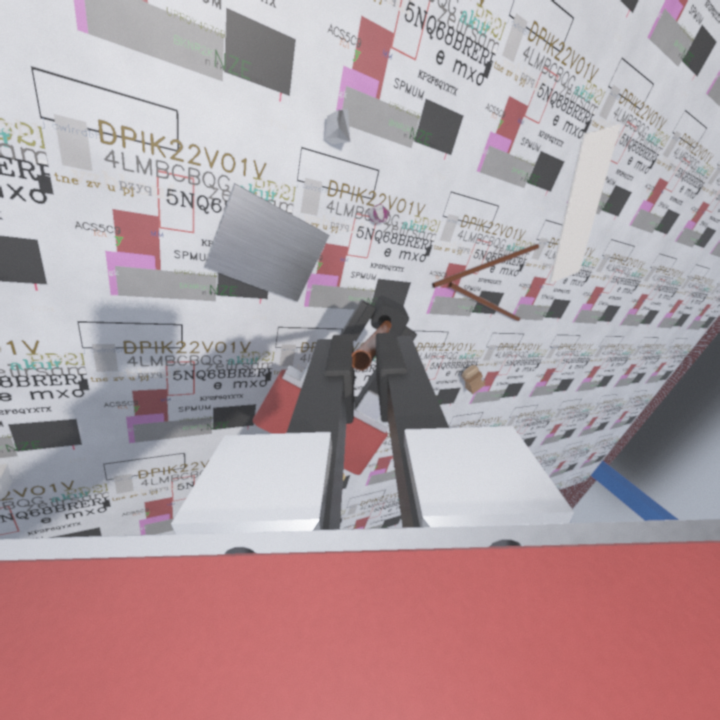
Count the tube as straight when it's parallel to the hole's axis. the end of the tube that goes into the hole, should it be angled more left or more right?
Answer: left

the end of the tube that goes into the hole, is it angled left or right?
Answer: right

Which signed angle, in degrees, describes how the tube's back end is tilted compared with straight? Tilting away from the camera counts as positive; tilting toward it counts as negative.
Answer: -14°

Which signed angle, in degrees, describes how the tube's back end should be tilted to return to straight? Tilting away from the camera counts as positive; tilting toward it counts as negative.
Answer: +14°
